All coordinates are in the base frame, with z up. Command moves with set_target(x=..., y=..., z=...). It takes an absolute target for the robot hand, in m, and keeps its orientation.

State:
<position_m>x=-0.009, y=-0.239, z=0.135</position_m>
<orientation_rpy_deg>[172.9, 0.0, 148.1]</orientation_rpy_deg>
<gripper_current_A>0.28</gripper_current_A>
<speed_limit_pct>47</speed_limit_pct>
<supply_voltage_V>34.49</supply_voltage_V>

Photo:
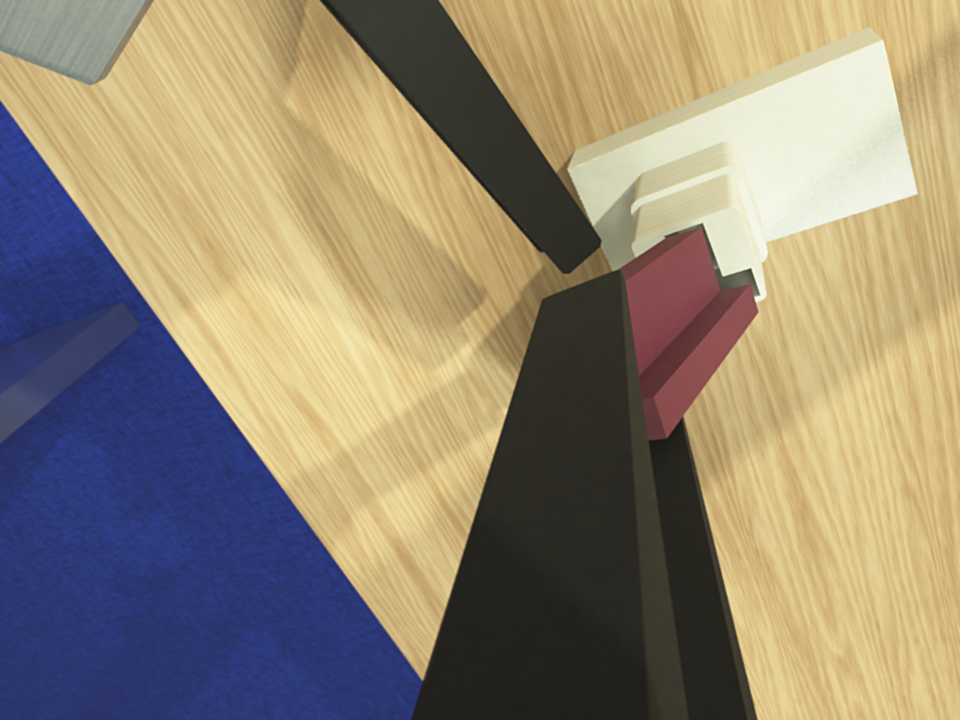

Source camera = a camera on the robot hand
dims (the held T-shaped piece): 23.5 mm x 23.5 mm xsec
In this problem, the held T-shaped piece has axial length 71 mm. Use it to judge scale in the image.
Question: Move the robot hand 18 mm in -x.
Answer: set_target(x=-0.027, y=-0.239, z=0.135)
